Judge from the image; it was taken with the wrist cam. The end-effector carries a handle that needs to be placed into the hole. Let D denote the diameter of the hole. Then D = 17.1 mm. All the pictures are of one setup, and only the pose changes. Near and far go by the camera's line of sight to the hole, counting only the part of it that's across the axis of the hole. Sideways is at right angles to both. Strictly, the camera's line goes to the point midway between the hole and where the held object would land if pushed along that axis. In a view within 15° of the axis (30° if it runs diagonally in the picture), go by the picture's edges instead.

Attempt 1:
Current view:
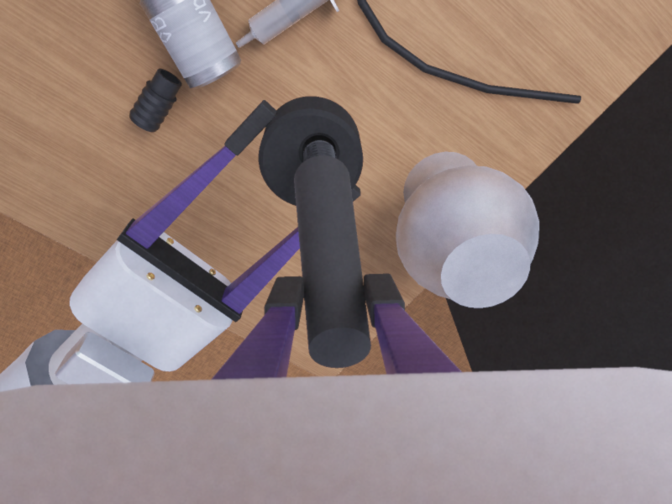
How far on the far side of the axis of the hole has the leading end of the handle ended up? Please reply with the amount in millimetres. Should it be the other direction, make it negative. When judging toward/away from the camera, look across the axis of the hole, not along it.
-3

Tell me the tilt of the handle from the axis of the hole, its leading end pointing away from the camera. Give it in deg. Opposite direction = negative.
-8
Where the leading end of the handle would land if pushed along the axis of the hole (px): (319, 148)
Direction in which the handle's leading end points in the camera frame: [-0.07, -0.64, 0.77]
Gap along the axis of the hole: 9 mm

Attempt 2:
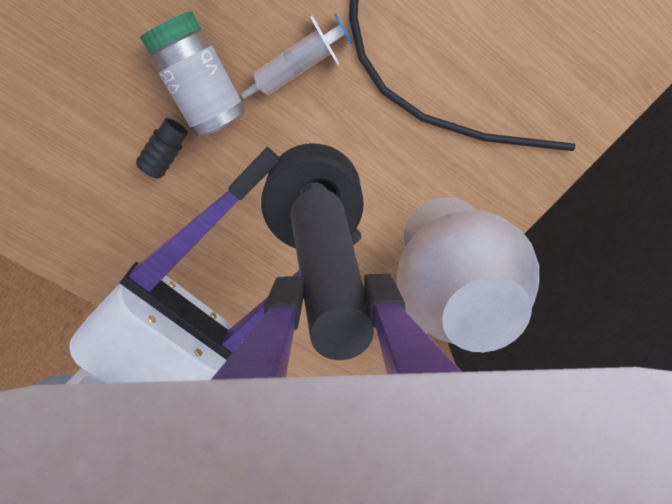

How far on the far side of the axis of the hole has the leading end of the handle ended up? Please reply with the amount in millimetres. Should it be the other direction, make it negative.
-1

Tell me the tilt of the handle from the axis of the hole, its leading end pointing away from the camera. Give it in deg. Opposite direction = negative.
1
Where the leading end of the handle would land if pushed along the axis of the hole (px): (314, 195)
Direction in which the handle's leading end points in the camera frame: [-0.10, -0.44, 0.89]
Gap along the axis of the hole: 3 mm

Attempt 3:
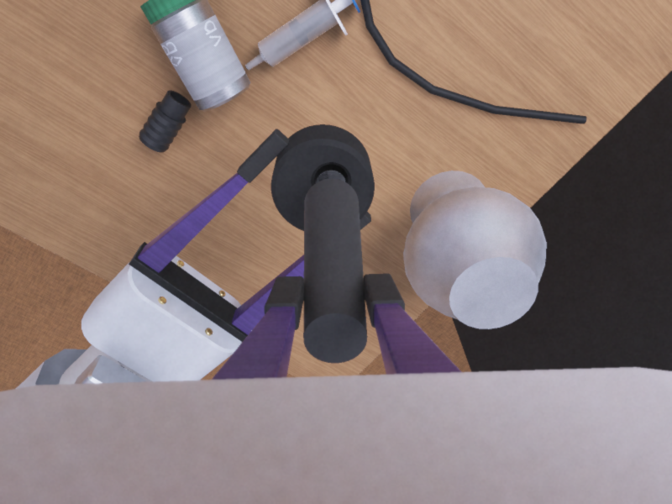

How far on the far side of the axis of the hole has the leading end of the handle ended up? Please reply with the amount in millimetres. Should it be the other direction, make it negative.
0

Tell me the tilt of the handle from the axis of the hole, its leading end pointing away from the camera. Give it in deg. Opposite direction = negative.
1
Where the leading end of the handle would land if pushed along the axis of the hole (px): (330, 181)
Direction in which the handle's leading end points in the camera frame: [-0.01, -0.50, 0.87]
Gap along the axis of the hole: 3 mm

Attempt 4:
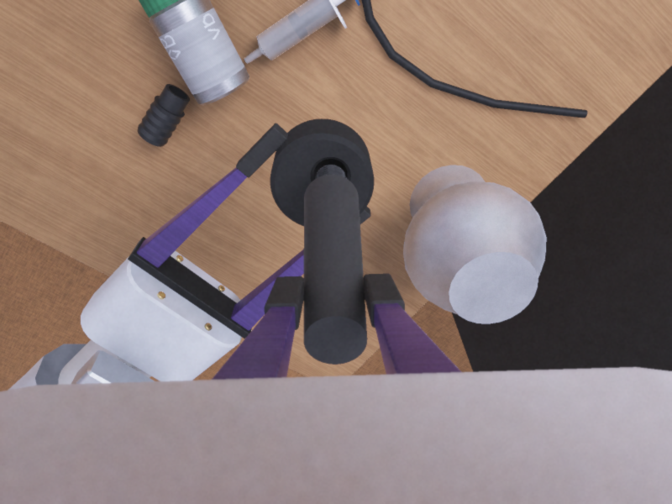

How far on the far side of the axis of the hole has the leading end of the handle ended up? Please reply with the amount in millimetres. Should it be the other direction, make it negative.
0

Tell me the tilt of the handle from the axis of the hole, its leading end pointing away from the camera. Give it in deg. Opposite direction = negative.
0
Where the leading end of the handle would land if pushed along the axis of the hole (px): (330, 176)
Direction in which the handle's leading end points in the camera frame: [-0.02, -0.53, 0.85]
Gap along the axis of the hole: 3 mm

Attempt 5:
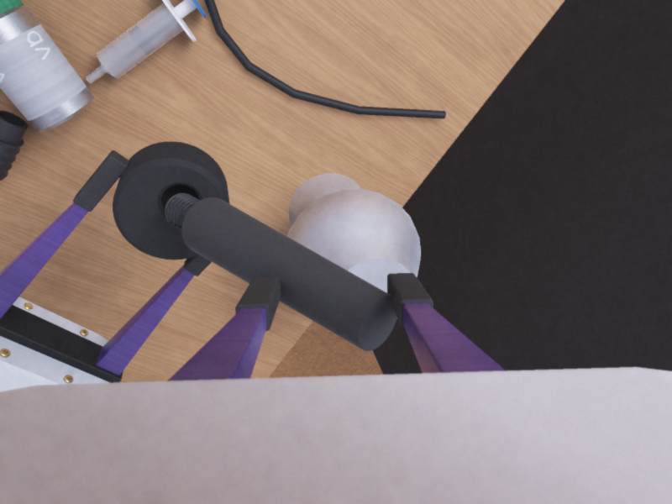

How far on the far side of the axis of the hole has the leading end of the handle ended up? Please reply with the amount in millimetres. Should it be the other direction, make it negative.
0

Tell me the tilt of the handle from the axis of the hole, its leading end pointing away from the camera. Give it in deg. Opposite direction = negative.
9
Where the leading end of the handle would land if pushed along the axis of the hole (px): (180, 202)
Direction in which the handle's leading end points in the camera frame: [-0.70, -0.35, 0.62]
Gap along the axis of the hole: 8 mm

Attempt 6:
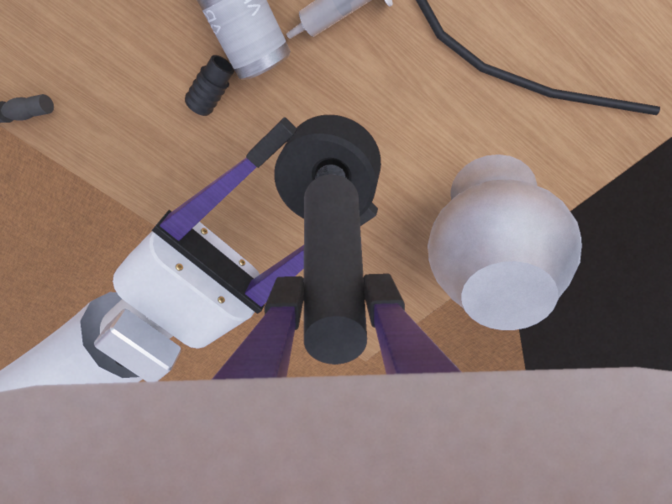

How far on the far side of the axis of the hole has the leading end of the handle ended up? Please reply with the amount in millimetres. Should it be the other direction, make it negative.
0

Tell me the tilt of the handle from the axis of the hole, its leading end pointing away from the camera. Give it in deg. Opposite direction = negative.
9
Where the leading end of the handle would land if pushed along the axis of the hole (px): (331, 176)
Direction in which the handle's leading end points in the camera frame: [-0.02, -0.53, 0.85]
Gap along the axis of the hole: 3 mm

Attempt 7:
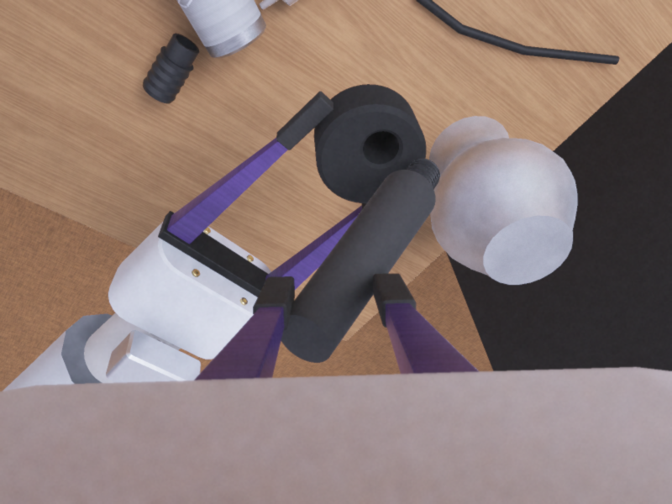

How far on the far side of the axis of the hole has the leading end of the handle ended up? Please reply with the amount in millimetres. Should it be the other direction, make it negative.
16

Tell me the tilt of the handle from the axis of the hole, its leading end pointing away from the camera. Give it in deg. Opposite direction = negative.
15
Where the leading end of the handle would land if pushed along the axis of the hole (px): (420, 165)
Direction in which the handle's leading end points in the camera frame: [0.44, -0.54, 0.72]
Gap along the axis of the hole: 8 mm

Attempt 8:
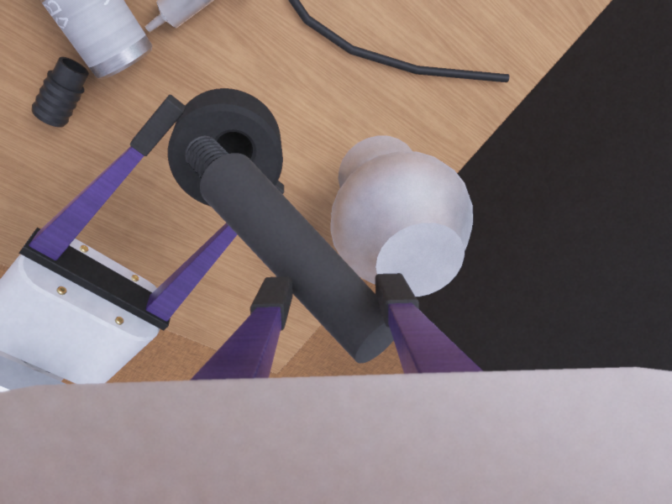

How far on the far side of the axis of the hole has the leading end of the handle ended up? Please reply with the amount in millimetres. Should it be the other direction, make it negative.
-2

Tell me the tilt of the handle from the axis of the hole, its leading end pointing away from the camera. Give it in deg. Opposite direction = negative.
-4
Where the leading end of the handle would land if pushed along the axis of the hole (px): (203, 141)
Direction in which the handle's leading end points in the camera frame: [-0.60, -0.60, 0.52]
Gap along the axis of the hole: 12 mm
